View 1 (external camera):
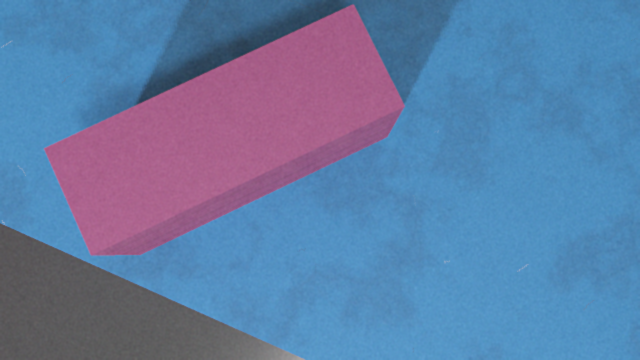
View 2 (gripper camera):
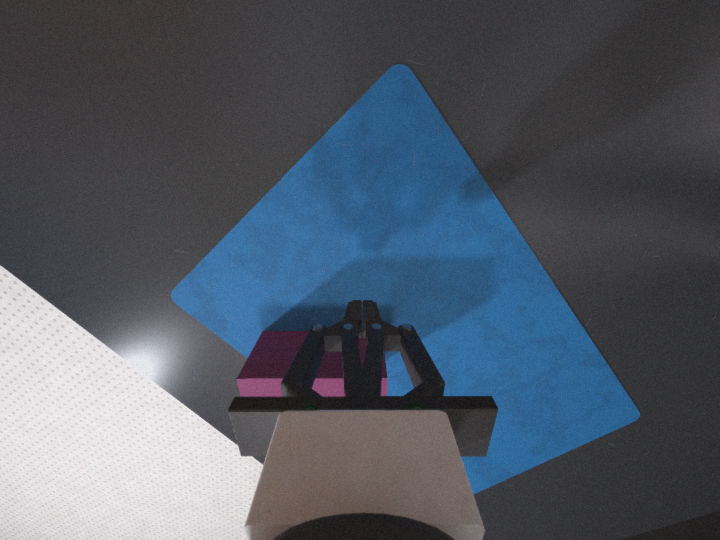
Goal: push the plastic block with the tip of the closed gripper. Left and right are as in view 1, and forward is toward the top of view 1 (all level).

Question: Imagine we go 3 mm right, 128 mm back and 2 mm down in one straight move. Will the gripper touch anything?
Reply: Yes.
